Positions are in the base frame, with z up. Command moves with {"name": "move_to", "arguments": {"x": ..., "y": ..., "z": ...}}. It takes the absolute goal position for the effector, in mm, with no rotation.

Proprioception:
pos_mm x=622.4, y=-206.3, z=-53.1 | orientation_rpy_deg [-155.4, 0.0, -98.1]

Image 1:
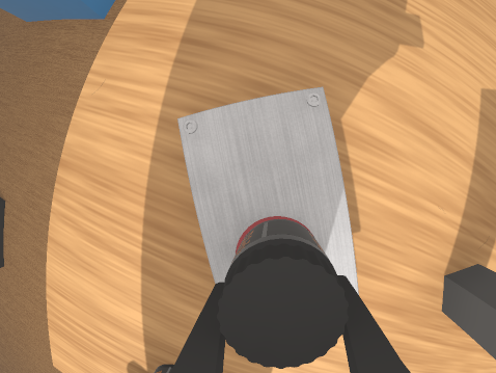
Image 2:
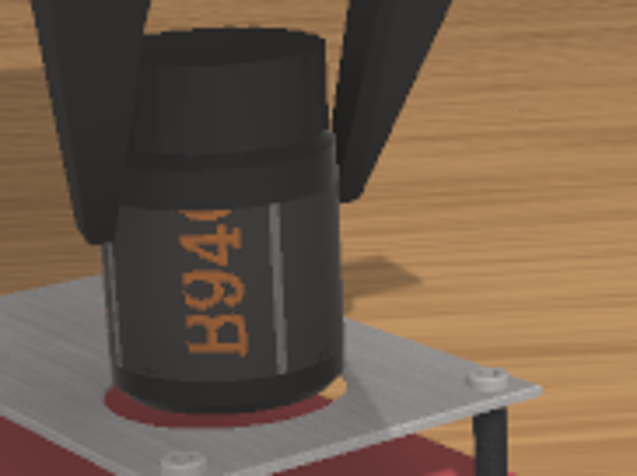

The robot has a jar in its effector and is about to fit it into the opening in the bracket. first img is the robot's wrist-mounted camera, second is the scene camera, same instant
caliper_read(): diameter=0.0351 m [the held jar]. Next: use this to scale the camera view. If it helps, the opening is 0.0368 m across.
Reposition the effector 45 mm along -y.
{"name": "move_to", "arguments": {"x": 622.4, "y": -251.3, "z": -53.1}}
